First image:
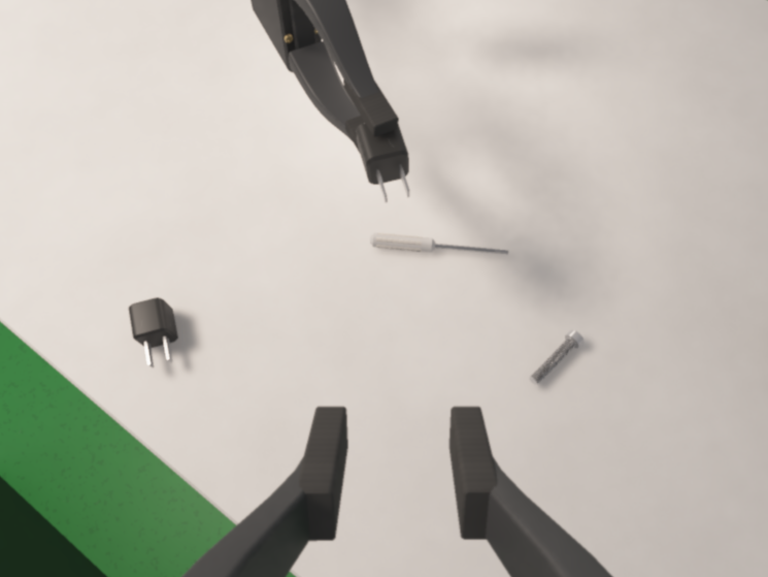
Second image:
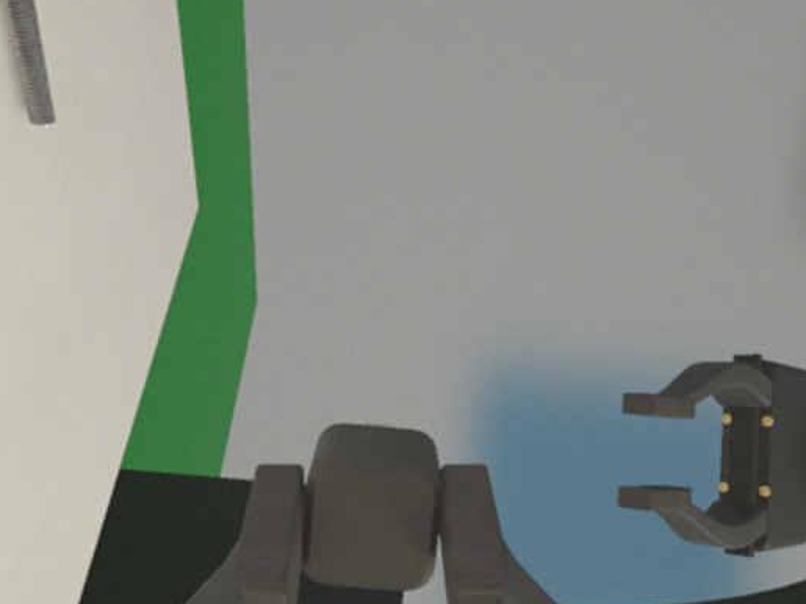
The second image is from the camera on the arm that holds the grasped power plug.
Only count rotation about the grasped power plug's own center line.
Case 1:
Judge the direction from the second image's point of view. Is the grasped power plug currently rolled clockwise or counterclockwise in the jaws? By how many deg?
5° clockwise

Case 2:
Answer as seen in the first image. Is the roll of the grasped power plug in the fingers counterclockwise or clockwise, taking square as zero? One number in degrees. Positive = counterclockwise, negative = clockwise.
5

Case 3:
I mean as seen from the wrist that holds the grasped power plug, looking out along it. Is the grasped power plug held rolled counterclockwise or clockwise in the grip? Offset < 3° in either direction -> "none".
clockwise

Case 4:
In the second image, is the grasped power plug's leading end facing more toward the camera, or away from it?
away
